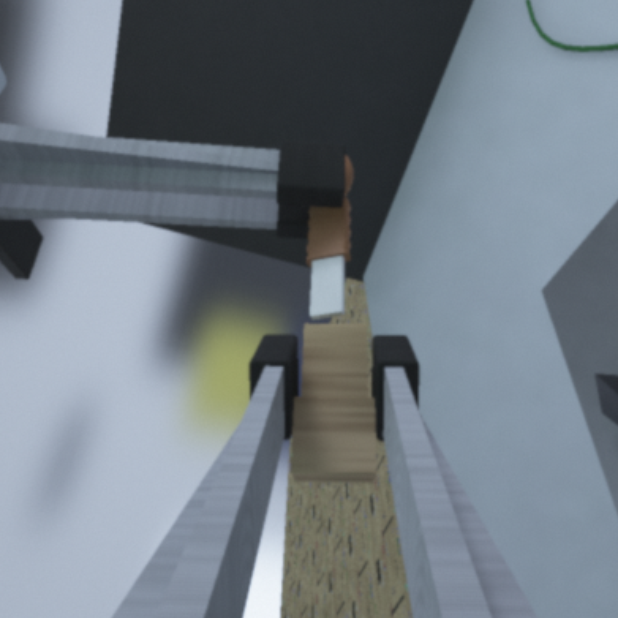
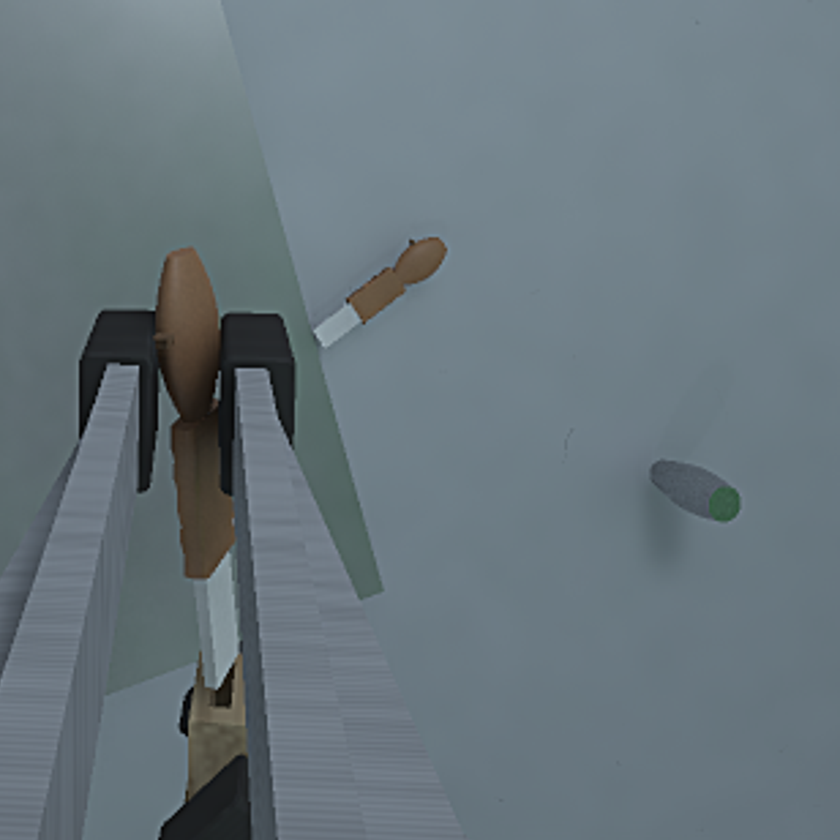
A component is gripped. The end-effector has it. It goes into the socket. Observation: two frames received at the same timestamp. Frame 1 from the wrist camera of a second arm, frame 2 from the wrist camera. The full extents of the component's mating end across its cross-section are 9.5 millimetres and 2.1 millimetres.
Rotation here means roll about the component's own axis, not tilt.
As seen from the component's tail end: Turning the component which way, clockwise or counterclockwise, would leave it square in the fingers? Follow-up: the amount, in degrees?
Counterclockwise, 23°
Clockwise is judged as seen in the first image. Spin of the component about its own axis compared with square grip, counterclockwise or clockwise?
Counterclockwise
